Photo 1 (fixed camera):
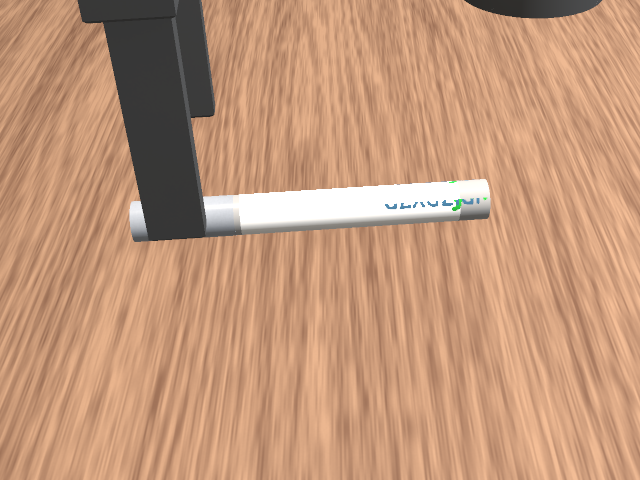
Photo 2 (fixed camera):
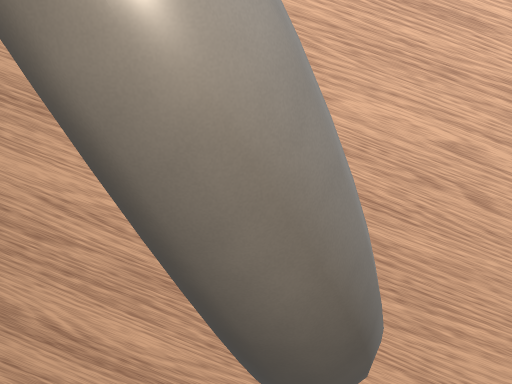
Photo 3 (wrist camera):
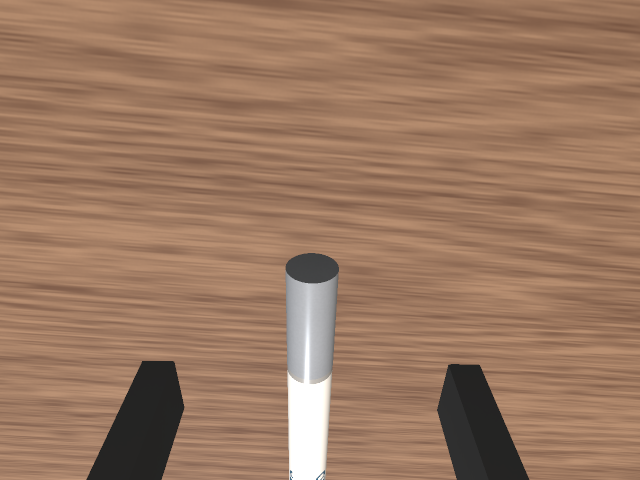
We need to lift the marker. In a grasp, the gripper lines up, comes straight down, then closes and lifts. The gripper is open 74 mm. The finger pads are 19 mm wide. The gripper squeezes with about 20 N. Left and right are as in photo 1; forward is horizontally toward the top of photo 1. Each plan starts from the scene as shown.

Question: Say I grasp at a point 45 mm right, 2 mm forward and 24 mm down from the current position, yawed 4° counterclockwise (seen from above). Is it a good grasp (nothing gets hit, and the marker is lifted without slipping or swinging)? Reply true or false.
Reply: true

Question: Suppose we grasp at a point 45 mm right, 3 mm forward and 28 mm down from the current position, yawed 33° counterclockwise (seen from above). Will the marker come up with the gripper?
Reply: Yes.

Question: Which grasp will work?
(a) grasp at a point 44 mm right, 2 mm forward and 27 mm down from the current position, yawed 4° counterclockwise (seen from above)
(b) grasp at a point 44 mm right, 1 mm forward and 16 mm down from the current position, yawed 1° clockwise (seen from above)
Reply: (a)

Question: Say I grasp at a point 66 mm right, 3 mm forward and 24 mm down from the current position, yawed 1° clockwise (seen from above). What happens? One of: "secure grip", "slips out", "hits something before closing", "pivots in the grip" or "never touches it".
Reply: secure grip

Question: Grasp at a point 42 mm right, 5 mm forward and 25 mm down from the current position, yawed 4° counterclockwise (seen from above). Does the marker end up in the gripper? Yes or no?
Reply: Yes
